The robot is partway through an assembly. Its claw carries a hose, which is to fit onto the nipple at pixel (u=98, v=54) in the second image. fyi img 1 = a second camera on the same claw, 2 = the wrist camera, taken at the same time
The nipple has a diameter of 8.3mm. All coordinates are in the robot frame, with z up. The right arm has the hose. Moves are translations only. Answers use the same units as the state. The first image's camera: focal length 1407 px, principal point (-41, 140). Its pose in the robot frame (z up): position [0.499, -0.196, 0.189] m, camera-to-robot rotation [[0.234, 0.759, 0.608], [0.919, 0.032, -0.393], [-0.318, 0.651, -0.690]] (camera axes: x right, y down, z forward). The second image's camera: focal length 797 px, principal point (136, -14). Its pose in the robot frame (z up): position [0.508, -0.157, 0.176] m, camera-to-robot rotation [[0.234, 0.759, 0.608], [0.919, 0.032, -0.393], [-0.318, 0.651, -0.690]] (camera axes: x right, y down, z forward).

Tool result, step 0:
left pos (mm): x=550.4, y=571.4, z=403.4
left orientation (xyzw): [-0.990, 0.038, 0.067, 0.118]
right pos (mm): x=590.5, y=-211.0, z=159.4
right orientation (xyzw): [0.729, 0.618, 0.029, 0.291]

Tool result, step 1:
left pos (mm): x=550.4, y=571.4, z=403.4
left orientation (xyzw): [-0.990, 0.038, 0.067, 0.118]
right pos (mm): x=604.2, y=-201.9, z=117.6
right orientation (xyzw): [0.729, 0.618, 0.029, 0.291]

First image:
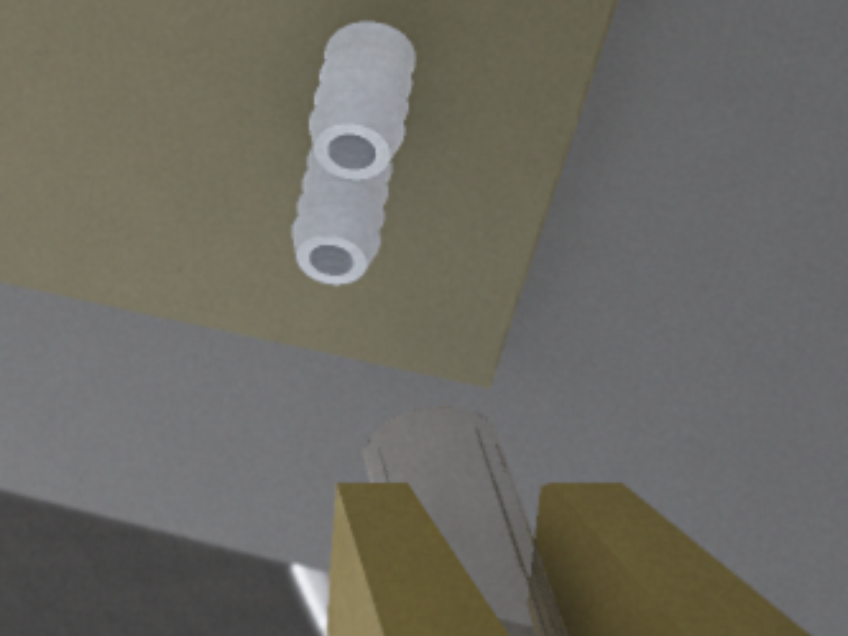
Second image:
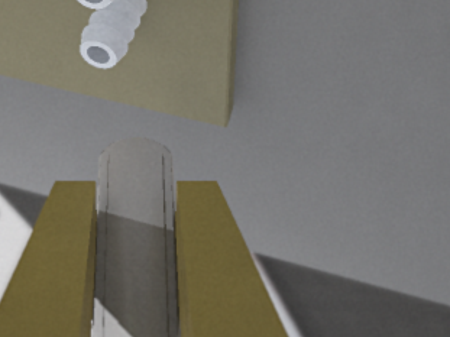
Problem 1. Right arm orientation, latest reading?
[0.729, 0.618, 0.029, 0.291]
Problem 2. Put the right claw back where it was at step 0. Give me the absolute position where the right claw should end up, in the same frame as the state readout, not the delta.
x=590.5, y=-211.0, z=159.4
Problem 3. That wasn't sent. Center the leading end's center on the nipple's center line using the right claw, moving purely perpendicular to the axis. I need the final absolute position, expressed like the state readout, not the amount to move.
x=596.3, y=-211.7, z=117.6
